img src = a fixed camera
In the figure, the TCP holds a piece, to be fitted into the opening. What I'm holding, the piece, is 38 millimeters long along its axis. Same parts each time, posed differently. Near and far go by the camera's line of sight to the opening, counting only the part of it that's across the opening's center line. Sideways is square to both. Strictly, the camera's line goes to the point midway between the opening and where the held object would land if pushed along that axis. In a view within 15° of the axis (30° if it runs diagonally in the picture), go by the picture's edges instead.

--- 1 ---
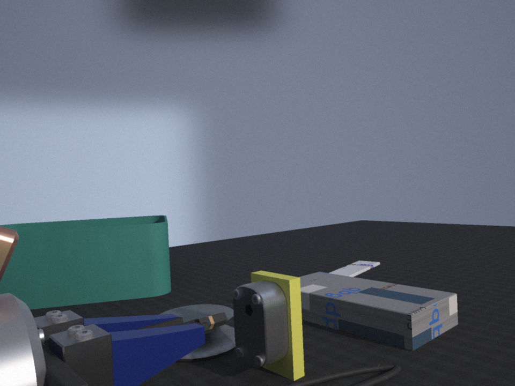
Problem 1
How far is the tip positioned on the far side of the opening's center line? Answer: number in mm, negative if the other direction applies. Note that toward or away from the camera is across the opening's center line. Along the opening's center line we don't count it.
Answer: 0
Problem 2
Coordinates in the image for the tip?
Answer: [224, 317]
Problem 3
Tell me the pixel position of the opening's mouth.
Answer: [248, 310]
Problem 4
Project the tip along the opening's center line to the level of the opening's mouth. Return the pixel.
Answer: [248, 310]

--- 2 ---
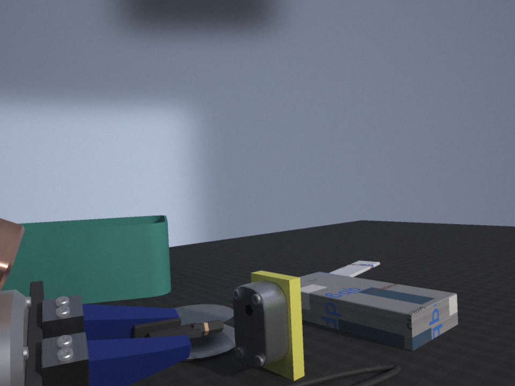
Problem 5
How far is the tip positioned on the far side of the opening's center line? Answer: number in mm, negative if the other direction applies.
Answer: +9
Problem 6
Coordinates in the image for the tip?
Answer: [221, 325]
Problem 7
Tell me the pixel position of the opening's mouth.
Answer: [248, 310]
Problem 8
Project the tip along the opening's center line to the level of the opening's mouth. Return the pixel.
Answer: [241, 318]
